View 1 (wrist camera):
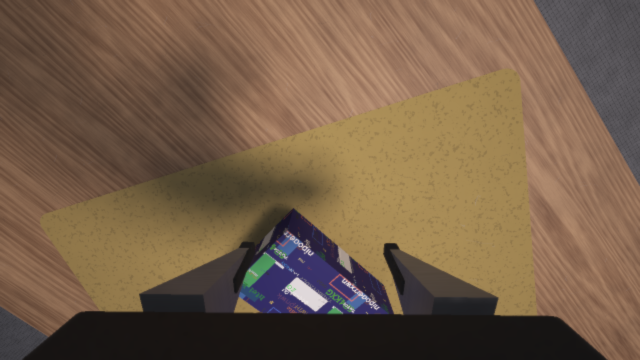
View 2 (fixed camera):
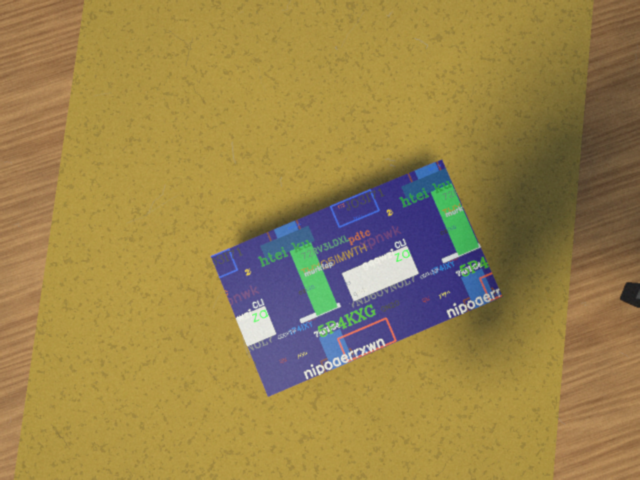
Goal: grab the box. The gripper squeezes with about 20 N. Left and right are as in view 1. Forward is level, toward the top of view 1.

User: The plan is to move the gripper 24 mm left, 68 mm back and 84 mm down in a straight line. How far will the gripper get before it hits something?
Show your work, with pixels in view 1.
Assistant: Path of the gripper's tip: (319, 248) to (294, 262)
Height above the table: 90 mm to 6 mm
After 63 mm, a finger hits the box at (256, 261).
Answer: About 63 mm
